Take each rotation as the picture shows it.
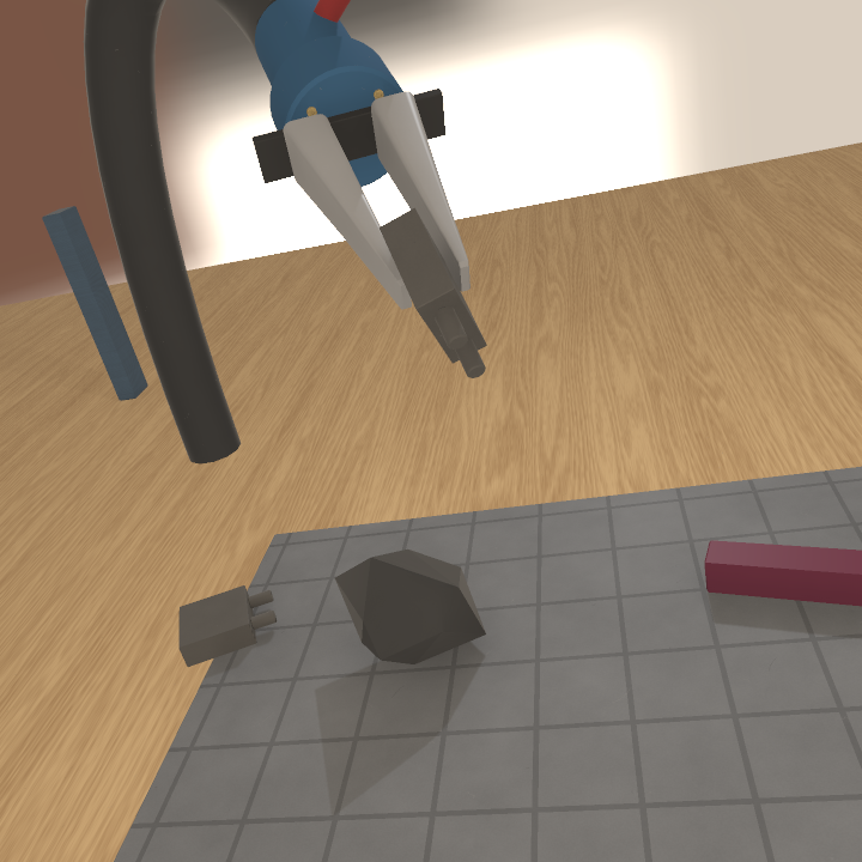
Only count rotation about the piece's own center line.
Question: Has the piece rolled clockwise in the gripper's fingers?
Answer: no
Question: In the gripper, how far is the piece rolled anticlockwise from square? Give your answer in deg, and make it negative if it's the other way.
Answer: 18.6
